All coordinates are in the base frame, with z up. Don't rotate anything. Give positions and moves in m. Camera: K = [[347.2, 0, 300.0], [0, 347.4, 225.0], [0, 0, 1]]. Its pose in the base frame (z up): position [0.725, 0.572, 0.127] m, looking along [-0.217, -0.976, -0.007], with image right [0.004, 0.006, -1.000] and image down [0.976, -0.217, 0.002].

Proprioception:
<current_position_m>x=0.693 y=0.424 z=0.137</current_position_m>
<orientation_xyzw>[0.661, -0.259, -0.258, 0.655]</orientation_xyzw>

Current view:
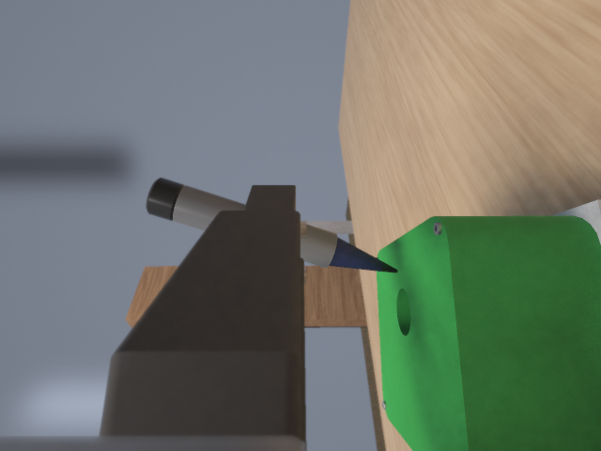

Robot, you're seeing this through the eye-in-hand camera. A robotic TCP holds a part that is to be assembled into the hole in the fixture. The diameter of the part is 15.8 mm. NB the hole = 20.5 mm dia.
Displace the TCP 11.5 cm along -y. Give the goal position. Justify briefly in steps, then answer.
Now at x=0.693 y=0.424 z=0.137
Move by x=0.000 y=-0.115 z=0.000
x: 0.693 + 0.000 = 0.693
y: 0.424 - 0.115 = 0.309
z: 0.137 + 0.000 = 0.137
=> x=0.693 y=0.309 z=0.137
